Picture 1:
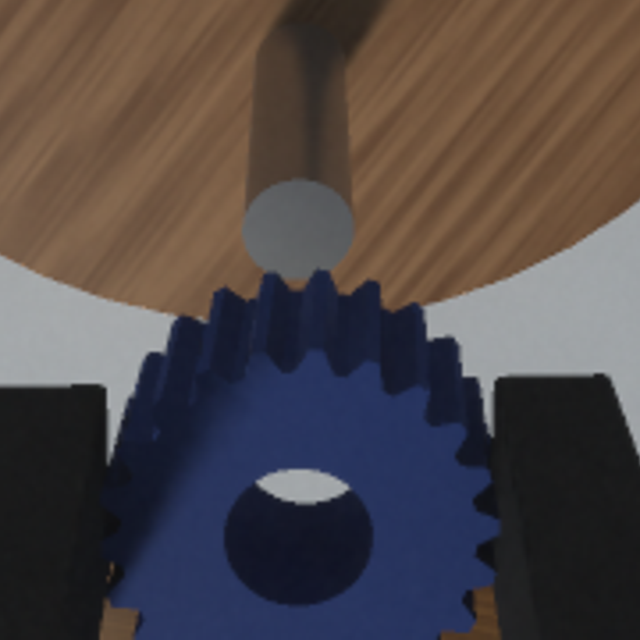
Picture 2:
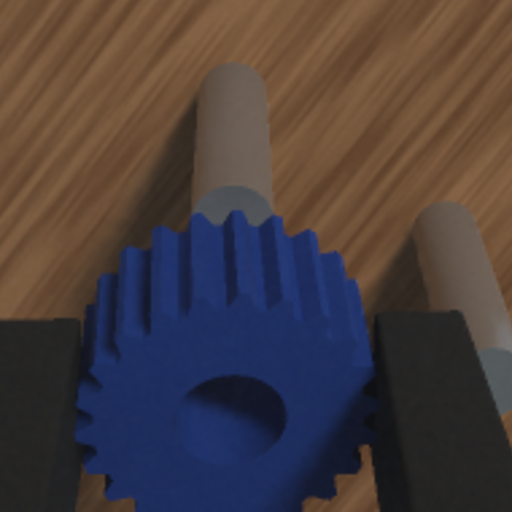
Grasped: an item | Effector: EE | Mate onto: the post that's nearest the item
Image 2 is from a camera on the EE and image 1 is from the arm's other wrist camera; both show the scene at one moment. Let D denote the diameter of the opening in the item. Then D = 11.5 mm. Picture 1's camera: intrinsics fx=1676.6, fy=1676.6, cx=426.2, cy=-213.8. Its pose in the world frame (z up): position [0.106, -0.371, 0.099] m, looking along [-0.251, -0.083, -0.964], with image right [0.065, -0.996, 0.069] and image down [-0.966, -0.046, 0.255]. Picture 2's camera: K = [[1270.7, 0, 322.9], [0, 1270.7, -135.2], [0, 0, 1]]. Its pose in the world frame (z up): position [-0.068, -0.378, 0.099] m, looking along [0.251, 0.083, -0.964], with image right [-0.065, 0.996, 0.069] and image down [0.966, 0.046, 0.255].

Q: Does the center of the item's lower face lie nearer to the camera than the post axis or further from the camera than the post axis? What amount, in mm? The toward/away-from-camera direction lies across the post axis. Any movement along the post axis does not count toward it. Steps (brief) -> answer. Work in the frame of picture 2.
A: Picture 2: leading end at (225, 327), post at (232, 223)
Picture 1: leading end at (306, 441), post at (298, 230)
Let g be the gap along the axis, d the offset away from picture 2's camera, and s the offset to the right in picture 2
s ≈ -0.8 mm
In picture 2 it looks 11.1 mm out along the axis: 0.51 g + 0.86 d = 11.1
In picture 1 it looks 17.2 mm out along the axis: 0.49 g - 0.87 d = 17.2
Solving: g = 28.3 mm, d = -3.9 mm
Answer: nearer, 3.9 mm

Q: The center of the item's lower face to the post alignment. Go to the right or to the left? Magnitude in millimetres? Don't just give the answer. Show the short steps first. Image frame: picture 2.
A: Leading end at (225, 327), post at (232, 223)
Gap along the axis ≈ 28.3 mm
Pushed straight on, it lands at (226, 198)
Its miss has a component of 6.3 px to the left
Scale that way ≈ 7.58 px/mm
Offset = 6.3 / 7.58 = 0.8 mm
Answer: right, 0.8 mm

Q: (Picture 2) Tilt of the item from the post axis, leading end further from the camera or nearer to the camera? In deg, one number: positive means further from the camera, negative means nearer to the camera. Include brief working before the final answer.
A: If it were straight, the item would be seen about 35° from end-on
It's seen about 40° from end-on
Its tail end leans 40 - 35 = 5° further from the camera, so its leading end points nearer to the camera
Answer: -5
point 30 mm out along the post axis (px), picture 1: (296, 415)
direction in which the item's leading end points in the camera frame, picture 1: [-0.03, -0.16, 0.99]
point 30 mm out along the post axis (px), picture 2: (232, 367)
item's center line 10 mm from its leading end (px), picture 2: (228, 394)
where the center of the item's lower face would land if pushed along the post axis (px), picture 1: (306, 263)

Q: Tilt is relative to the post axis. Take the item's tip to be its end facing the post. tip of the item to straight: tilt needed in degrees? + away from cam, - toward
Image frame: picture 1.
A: -5°

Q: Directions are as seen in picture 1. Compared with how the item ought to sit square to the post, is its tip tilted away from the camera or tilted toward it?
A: Away from the camera

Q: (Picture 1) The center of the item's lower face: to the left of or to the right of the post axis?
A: right
